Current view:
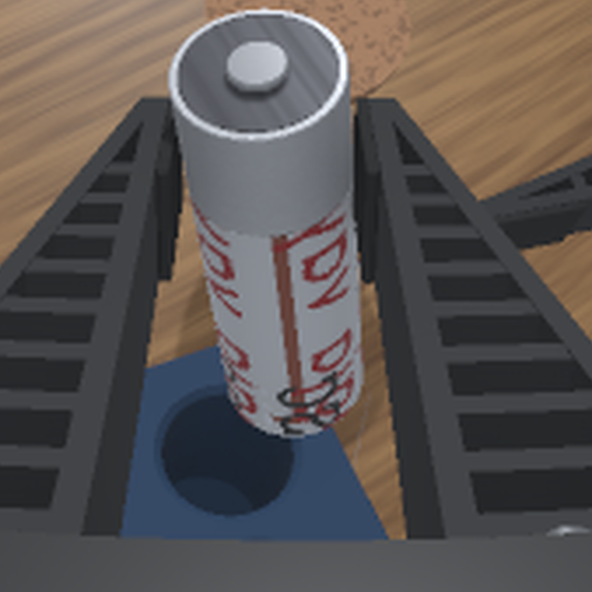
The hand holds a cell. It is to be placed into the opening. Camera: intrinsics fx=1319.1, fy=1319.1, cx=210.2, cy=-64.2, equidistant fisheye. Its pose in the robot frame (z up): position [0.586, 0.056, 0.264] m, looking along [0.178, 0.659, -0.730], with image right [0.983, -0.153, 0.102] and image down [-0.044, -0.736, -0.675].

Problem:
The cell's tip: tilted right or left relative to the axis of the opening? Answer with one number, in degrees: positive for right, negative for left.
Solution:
14
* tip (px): (295, 378)
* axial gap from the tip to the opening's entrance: 22.3 mm

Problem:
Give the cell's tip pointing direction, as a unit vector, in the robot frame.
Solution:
[0.19, -0.15, -0.97]

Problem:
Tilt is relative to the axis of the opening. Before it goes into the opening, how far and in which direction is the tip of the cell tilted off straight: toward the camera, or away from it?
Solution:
3° toward the camera

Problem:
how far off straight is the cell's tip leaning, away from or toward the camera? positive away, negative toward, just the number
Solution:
-3°

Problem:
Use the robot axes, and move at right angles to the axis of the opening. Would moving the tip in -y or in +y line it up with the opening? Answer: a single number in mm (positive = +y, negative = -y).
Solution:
-3.0
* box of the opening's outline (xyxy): [162, 391, 294, 513]
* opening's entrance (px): (228, 451)

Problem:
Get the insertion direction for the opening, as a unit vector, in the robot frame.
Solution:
[0.00, 0.00, -1.00]

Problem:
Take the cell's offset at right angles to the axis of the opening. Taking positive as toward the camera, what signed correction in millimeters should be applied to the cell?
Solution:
+6.6 mm

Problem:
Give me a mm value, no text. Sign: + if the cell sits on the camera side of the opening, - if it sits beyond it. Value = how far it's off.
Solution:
-6.6
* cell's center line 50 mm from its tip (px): (271, 179)
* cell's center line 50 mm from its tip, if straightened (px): (357, 217)

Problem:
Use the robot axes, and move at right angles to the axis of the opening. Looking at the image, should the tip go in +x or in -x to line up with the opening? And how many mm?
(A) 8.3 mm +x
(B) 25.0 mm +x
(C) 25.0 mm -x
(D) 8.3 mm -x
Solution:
D
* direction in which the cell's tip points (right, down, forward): [0.11, 0.76, 0.64]
